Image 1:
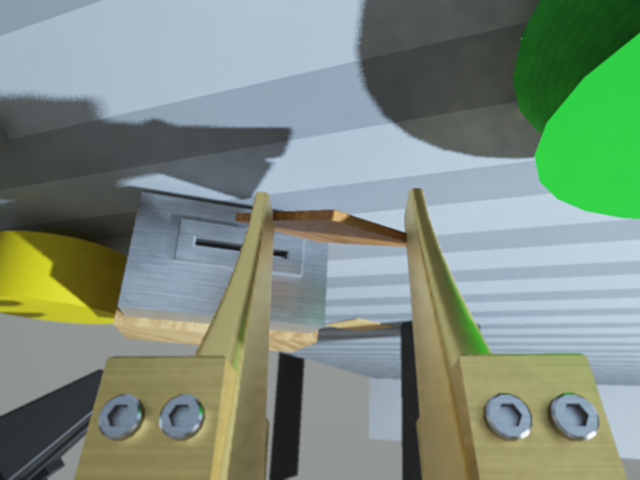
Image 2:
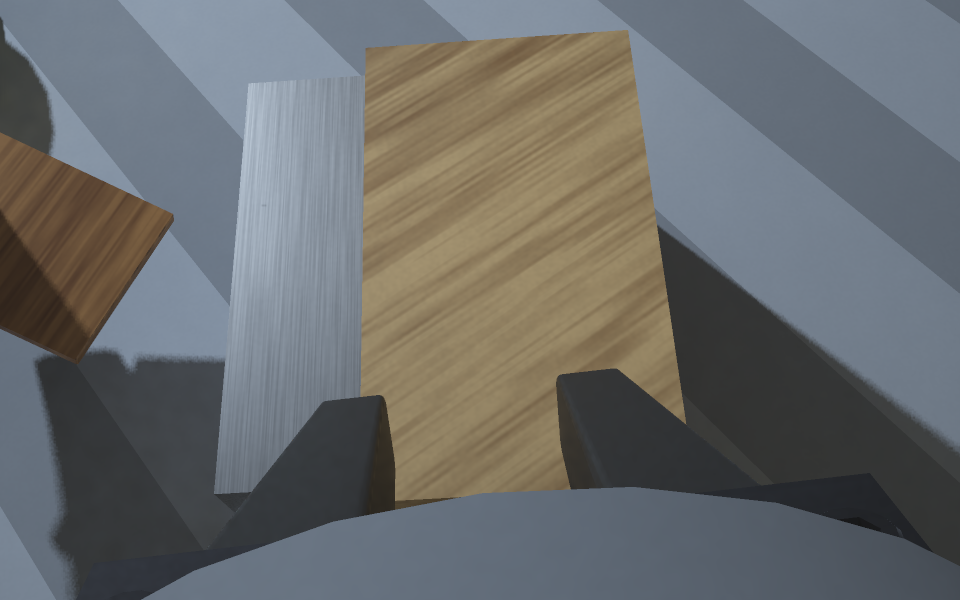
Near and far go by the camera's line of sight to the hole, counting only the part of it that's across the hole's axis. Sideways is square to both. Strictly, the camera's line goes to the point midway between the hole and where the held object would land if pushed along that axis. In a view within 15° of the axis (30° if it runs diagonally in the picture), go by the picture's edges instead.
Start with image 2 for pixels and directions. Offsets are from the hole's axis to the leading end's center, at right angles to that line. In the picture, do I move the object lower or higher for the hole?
Move it lower in the picture.
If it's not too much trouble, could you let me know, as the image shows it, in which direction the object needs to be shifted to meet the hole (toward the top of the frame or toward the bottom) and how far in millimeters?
Toward the bottom of the frame, 7.3 mm
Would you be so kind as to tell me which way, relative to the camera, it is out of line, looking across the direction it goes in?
Away from the camera
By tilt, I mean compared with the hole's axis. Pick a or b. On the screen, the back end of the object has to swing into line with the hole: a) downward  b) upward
a
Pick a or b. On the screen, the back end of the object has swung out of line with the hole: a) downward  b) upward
b
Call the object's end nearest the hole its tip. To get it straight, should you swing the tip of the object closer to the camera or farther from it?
closer
